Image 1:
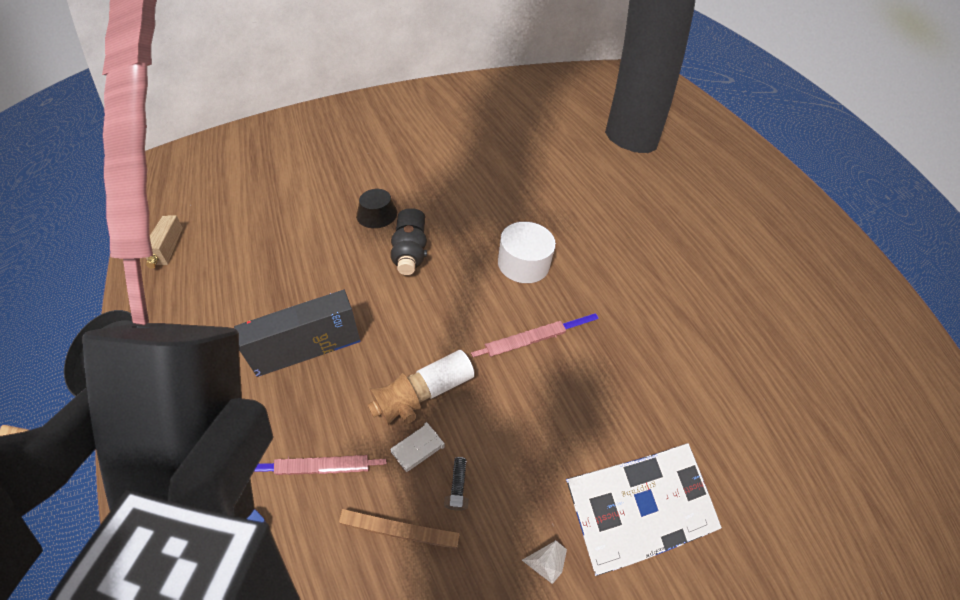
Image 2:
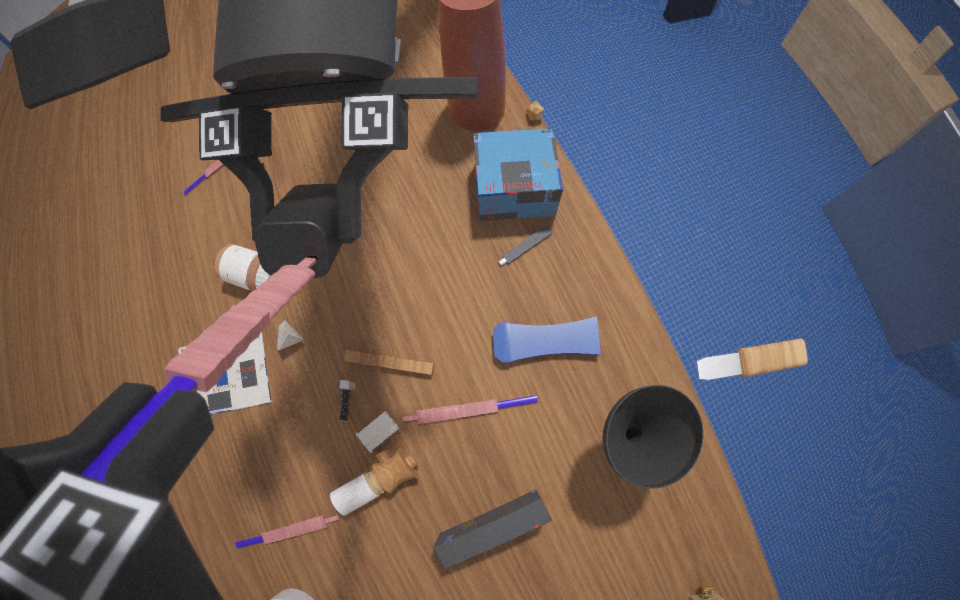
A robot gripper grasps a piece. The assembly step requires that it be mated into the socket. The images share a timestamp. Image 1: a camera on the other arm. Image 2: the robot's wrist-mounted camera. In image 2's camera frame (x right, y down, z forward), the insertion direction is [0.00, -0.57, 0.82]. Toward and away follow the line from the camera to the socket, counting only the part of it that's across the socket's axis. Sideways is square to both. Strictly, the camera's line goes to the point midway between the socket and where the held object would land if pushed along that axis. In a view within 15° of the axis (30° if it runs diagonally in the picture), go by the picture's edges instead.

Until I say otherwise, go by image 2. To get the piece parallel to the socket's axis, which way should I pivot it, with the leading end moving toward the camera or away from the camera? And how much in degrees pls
10 degrees toward

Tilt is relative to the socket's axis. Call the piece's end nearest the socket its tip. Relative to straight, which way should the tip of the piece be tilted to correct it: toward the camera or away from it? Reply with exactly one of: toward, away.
toward
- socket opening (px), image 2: (311, 258)
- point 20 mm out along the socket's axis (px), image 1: (142, 212)
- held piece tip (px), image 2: (310, 260)
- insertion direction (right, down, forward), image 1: [-0.03, 1.00, 0.06]
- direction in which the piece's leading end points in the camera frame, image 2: [0.00, -0.37, 0.93]
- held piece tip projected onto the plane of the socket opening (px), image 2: (311, 258)

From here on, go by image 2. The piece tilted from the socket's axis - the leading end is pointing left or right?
right
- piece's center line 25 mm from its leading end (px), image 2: (280, 287)
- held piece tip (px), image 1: (141, 322)
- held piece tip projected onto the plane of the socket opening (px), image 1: (141, 327)
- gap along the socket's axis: 0.8 mm
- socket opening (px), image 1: (141, 327)
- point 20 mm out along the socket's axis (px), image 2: (291, 293)
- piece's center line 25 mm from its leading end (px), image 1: (124, 178)

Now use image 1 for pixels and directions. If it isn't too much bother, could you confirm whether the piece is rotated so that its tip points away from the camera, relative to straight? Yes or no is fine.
Yes

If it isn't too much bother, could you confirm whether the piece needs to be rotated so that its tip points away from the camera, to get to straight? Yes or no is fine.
No
